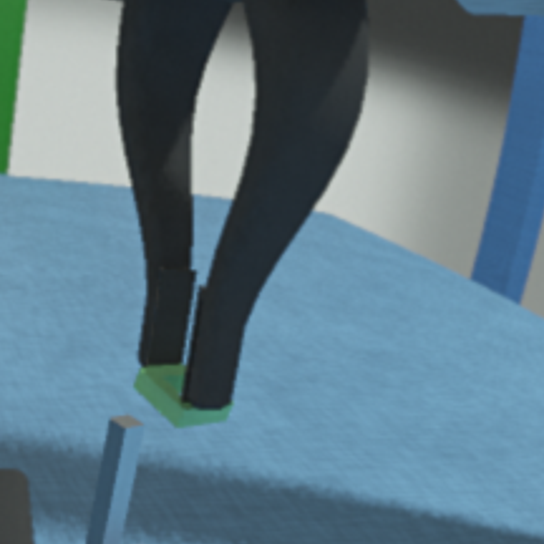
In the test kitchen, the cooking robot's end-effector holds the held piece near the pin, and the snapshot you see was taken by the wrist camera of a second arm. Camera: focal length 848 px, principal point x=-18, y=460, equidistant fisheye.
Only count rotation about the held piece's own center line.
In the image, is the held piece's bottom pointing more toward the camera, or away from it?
away
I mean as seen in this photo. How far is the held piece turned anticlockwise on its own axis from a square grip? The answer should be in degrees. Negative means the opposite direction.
+17
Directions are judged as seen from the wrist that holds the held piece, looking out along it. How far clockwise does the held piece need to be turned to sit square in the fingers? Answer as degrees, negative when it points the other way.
+17
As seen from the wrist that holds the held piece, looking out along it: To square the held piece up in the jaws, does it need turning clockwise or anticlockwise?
clockwise
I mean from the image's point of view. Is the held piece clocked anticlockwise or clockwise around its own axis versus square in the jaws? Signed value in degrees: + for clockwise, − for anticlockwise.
-17
